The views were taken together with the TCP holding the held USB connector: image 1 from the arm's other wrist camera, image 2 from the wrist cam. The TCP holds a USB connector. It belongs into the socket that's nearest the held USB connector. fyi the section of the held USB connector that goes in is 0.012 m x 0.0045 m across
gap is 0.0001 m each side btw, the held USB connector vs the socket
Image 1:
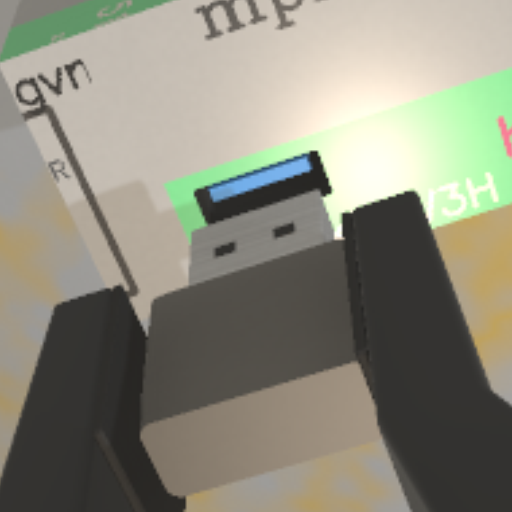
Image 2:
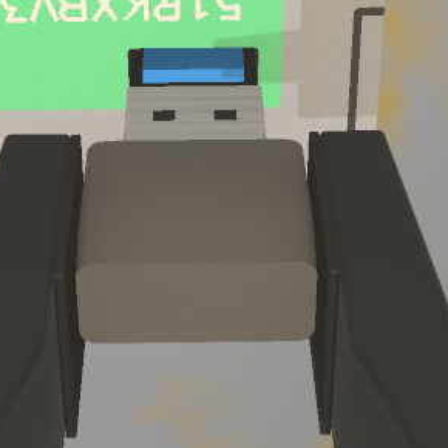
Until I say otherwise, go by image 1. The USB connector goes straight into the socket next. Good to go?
Yes. It's lined up and straight, so push it straight in.
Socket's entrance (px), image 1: (262, 192)
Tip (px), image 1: (262, 230)
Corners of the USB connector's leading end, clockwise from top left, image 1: (190, 229), (319, 187), (335, 231), (208, 271)
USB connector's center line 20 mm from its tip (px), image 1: (264, 353)
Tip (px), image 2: (194, 107)
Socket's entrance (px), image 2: (193, 71)
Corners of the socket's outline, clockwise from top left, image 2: (127, 48), (258, 47), (257, 92), (129, 94)
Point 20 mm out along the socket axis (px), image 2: (194, 180)
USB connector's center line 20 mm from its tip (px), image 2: (195, 226)
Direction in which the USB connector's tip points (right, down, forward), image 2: [-0.01, -0.59, 0.81]
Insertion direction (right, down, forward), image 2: [-0.01, -0.59, 0.81]
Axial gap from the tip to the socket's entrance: 7.3 mm
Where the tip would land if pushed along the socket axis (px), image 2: (194, 70)
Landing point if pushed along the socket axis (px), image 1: (262, 192)
